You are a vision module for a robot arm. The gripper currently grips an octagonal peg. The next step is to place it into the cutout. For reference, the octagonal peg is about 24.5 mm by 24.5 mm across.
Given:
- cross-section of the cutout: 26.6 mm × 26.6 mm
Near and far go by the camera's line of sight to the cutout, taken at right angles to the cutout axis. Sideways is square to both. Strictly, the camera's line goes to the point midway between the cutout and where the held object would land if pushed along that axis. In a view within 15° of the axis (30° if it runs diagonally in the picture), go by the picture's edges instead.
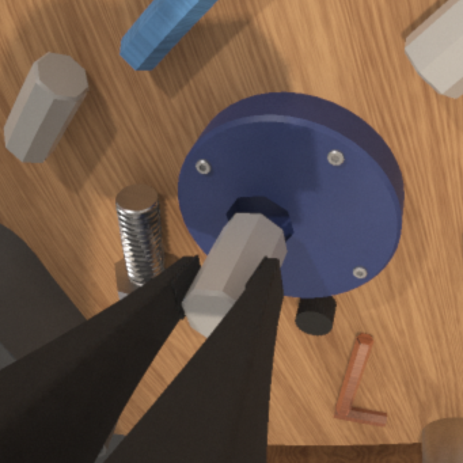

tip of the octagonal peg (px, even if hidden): (255, 237)
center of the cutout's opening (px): (259, 223)
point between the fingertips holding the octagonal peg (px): (234, 273)
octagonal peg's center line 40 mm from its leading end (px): (221, 310)
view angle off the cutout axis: 44°
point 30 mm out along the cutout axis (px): (239, 277)
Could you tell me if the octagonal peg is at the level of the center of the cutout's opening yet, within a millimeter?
no
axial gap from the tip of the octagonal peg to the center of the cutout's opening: 8.8 mm
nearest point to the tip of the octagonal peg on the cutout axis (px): (254, 238)
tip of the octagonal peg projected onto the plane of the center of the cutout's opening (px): (261, 223)
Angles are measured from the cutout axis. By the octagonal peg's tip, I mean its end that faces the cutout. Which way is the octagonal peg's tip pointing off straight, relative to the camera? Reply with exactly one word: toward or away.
away
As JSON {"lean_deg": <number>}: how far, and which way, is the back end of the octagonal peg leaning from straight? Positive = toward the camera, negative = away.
{"lean_deg": 3}
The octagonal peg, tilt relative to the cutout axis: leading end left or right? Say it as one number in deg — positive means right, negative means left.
4
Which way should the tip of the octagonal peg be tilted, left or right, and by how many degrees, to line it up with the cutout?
Left, 4 degrees
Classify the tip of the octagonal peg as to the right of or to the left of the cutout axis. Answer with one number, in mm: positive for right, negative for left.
0.7
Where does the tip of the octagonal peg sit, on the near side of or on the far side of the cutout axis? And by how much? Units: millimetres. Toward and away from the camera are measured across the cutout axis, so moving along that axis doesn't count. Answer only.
near side, 0.4 mm
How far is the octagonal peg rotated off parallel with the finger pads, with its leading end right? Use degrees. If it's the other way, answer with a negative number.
2
